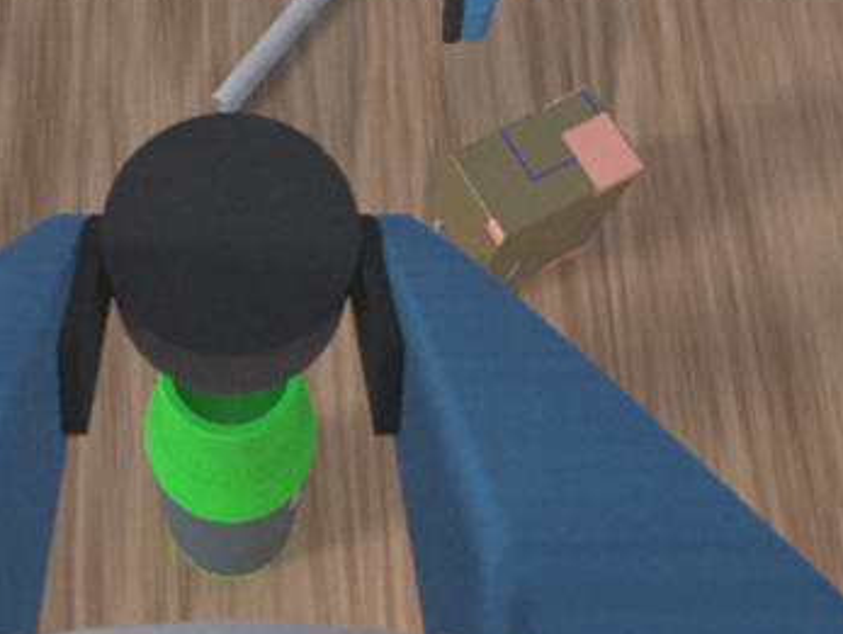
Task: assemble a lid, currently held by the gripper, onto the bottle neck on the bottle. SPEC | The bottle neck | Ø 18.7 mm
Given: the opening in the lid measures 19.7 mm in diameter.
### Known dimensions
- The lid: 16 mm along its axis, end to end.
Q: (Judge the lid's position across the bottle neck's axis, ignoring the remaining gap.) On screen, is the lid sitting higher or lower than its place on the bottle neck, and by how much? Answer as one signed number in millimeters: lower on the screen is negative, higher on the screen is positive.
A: +1 mm
